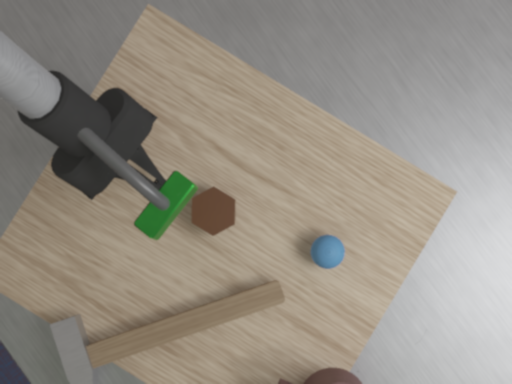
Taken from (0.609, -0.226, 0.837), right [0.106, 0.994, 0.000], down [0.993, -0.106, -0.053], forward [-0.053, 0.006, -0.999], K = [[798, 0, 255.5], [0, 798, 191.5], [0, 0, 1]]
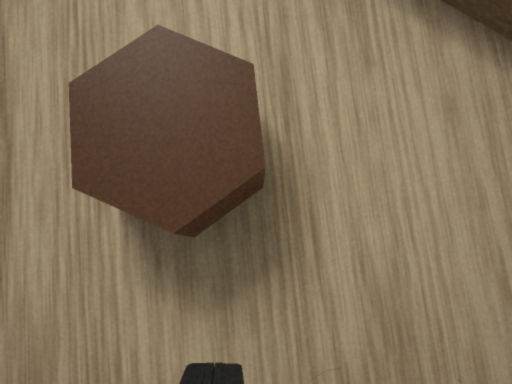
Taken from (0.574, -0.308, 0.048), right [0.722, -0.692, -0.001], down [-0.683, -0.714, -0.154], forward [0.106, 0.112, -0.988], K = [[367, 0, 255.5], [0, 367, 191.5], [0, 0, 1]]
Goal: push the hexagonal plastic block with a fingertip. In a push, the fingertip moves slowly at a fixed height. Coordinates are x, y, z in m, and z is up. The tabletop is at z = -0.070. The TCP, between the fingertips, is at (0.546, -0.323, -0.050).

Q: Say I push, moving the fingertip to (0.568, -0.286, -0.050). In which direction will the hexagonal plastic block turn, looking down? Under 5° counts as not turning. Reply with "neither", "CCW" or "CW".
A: neither
